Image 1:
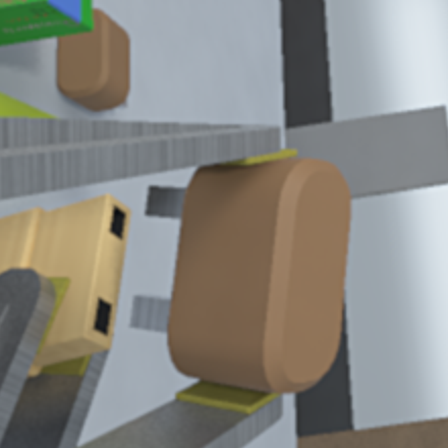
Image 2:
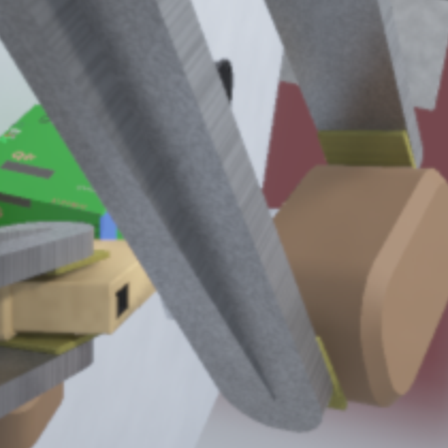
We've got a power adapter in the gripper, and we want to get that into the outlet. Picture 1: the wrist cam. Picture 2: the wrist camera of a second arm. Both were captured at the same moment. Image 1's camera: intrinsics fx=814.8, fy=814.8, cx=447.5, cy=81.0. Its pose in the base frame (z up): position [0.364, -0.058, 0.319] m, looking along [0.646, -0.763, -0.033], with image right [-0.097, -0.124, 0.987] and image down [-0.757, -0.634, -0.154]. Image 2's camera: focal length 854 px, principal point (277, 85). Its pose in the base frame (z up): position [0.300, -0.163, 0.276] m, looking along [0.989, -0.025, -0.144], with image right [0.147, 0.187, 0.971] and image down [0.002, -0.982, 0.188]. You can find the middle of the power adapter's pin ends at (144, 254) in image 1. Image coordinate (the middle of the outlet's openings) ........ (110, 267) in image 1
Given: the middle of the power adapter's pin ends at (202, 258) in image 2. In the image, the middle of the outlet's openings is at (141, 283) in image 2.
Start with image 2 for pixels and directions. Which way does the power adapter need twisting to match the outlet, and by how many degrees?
Clockwise, 23°
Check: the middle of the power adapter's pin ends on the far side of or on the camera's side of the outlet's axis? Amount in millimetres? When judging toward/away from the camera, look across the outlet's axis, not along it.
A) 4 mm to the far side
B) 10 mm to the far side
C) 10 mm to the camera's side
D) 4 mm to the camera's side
D
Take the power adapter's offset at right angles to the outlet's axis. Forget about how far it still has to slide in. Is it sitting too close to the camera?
Yes
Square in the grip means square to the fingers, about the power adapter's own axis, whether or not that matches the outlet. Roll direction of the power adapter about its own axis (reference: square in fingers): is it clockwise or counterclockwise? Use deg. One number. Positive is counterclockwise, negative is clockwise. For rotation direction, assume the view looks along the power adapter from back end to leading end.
-11
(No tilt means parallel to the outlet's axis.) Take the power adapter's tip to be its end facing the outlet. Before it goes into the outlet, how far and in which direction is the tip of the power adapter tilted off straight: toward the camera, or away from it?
20° away from the camera
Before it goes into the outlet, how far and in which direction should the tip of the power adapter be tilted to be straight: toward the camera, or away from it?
20° toward the camera
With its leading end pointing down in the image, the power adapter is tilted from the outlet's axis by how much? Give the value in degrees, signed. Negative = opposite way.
-4
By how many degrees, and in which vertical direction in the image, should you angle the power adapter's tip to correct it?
4° down
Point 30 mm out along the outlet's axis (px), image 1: (235, 233)
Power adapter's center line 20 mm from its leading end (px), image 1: (222, 263)
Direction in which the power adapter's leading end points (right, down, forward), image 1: [-0.92, 0.00, 0.40]
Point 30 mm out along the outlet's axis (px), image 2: (301, 287)
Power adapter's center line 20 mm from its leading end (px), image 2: (301, 268)
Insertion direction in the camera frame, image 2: [-0.99, 0.01, 0.15]
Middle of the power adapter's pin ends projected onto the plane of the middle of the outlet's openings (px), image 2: (136, 257)
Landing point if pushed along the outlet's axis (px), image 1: (92, 269)
